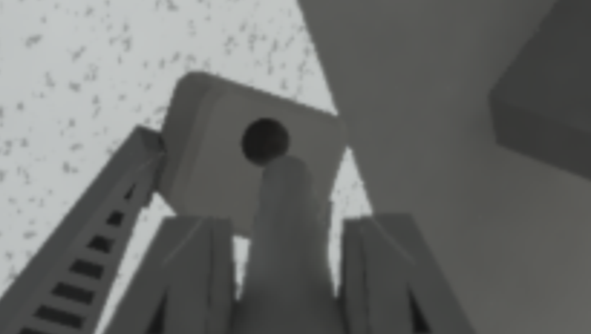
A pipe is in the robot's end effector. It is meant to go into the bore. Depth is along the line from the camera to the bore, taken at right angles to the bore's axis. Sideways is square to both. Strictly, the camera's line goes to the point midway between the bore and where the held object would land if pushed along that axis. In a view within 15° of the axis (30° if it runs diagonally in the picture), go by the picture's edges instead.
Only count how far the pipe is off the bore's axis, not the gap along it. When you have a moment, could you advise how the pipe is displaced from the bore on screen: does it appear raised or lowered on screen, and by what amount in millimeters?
Lowered, 4.5 mm

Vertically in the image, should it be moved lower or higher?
Higher

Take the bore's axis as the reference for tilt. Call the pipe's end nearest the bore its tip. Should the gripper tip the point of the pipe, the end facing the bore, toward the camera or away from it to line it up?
Toward the camera

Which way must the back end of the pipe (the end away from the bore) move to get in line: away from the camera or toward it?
Away from the camera
